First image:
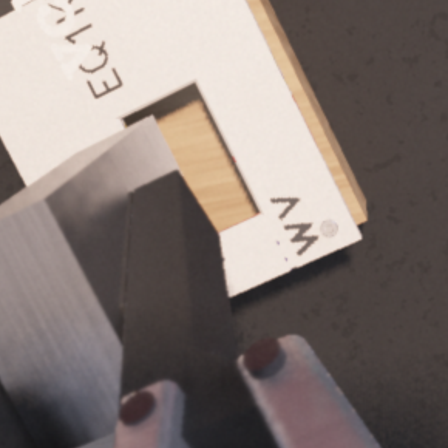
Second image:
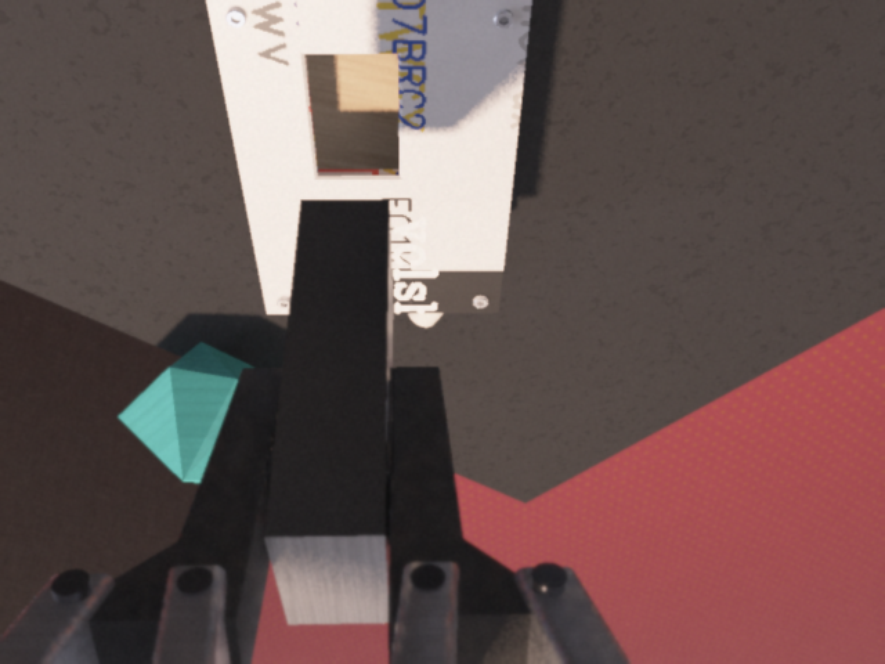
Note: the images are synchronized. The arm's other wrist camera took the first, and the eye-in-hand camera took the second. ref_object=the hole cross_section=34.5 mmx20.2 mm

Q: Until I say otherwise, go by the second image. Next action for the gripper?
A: It's lined up and straight, so slide it straight in.
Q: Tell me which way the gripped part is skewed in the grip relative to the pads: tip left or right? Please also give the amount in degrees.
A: 0°
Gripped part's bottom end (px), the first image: [151, 205]
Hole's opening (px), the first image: [190, 167]
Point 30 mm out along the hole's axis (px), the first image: [166, 195]
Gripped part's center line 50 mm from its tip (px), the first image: [84, 286]
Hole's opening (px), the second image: [355, 120]
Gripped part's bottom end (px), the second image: [349, 256]
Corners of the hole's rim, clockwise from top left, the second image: [303, 55], [397, 55], [399, 177], [317, 177]
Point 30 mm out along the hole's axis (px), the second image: [350, 211]
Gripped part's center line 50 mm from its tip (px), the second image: [338, 472]
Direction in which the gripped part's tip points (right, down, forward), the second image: [-0.03, -0.77, 0.63]
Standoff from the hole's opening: 42 mm
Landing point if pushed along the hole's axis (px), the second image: [356, 124]
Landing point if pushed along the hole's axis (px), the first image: [186, 163]
